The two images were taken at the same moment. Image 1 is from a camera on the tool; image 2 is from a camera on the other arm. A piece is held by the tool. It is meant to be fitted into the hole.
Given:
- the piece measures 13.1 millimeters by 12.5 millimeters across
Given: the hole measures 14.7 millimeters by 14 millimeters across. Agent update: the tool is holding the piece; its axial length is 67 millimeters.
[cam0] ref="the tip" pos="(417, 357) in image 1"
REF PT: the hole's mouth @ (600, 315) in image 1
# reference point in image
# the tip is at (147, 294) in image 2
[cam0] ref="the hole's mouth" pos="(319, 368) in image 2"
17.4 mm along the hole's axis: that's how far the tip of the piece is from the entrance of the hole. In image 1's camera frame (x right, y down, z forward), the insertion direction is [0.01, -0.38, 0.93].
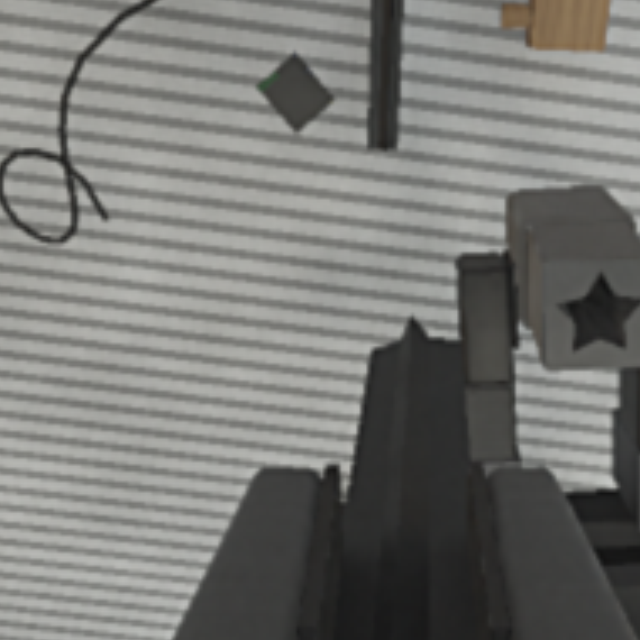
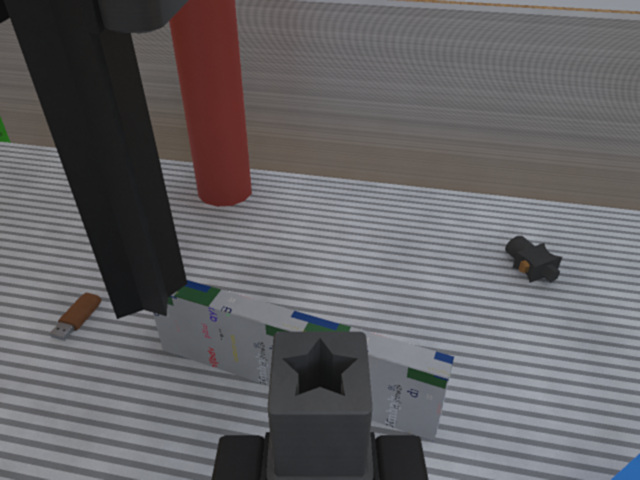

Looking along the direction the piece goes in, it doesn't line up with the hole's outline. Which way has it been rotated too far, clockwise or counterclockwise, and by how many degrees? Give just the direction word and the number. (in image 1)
counterclockwise 4
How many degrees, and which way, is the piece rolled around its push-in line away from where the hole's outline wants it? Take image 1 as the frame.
4° counterclockwise.
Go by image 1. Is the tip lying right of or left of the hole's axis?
left
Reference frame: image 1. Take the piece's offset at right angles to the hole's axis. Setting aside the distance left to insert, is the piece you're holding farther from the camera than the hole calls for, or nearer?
Nearer
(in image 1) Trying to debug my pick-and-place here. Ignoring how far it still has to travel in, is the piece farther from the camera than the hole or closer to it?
Closer
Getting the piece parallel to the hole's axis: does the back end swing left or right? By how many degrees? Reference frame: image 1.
1° right
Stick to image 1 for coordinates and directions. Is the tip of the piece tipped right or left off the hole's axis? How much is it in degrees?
1° right
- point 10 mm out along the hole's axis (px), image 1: (613, 339)
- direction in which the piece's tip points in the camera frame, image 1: [0.03, -0.39, 0.92]
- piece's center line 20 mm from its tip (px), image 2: (119, 198)
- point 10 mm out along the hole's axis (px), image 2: (319, 332)
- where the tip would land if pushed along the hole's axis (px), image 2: (165, 360)
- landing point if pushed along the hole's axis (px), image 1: (417, 314)
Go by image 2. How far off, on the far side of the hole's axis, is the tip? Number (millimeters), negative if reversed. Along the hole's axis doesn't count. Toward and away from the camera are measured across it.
8
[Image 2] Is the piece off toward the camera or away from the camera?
away from the camera
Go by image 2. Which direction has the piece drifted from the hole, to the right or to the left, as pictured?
It has drifted to the left.
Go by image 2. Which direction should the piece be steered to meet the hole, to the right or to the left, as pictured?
It should be steered to the right.
